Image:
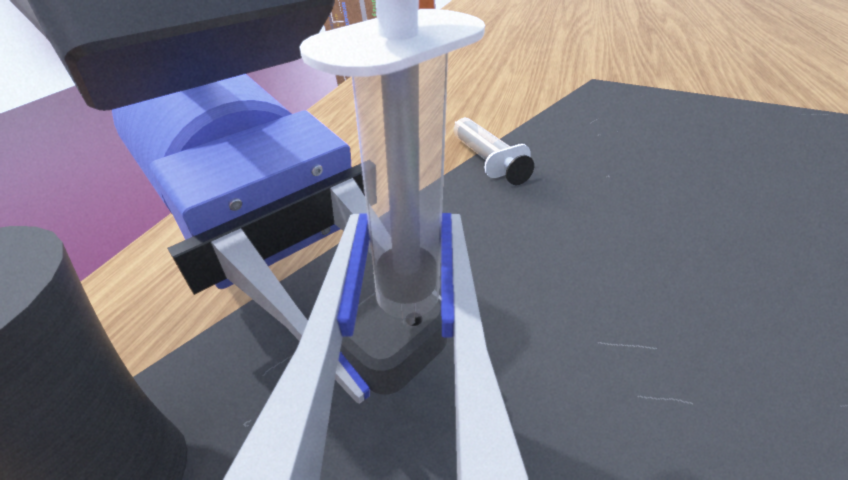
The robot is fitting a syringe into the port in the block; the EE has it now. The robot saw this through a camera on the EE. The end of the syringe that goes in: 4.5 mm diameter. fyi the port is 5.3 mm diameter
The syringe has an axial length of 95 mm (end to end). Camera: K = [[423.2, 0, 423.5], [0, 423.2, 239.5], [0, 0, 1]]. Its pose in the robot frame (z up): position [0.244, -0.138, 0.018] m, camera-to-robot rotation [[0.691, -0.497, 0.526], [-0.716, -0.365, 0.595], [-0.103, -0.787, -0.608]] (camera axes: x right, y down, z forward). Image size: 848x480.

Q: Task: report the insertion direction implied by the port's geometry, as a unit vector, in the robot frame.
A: [0.00, 0.11, -0.99]

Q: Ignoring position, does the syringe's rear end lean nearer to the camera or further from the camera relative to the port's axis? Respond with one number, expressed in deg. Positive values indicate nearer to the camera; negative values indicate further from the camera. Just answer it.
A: 0

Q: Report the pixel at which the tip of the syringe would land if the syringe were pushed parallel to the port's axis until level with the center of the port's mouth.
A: (409, 328)

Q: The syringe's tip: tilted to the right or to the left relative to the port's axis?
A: left

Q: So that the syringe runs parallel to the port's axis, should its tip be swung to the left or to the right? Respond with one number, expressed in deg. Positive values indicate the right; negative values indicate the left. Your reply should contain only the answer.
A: +2

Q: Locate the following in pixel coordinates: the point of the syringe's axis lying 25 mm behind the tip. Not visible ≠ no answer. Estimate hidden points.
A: (406, 261)

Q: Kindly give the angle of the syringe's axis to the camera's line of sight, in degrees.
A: 37

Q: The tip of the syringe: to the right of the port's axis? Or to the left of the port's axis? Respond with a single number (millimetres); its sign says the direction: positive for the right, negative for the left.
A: -1.7

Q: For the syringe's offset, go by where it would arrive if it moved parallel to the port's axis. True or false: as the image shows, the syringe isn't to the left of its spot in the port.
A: False

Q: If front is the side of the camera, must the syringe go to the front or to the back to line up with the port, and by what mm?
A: To the back, 3.4 mm.

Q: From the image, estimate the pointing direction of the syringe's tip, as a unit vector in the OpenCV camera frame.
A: [0.00, 0.74, 0.67]

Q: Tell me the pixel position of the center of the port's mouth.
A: (414, 319)

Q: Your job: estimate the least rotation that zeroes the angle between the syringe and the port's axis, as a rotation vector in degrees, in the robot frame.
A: [-1, -1, 0]

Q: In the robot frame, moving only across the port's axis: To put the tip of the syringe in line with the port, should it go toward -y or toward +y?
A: +y

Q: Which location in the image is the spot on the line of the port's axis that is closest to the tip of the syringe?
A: (413, 311)

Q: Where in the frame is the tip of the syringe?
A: (408, 321)

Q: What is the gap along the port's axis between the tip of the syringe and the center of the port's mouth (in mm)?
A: 3.7

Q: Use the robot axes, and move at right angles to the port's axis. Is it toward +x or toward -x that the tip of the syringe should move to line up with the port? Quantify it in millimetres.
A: 3.5 mm +x
